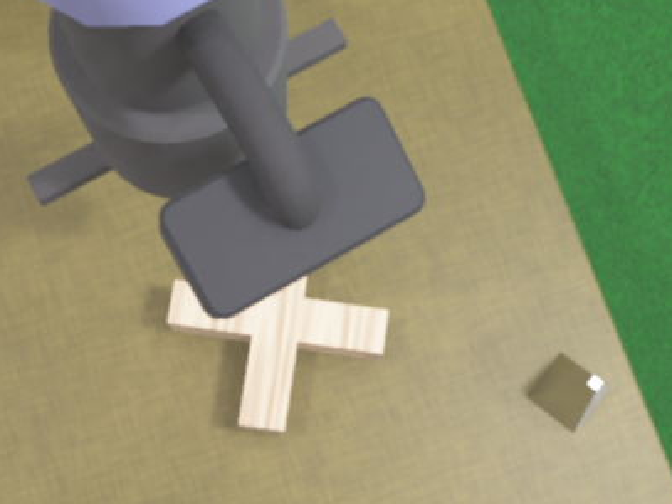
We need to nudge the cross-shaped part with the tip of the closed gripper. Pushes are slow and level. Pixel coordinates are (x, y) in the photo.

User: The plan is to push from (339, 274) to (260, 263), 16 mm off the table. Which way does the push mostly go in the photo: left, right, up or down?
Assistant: left

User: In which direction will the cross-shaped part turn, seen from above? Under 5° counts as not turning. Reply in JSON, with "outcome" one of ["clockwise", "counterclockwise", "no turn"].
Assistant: {"outcome": "counterclockwise"}
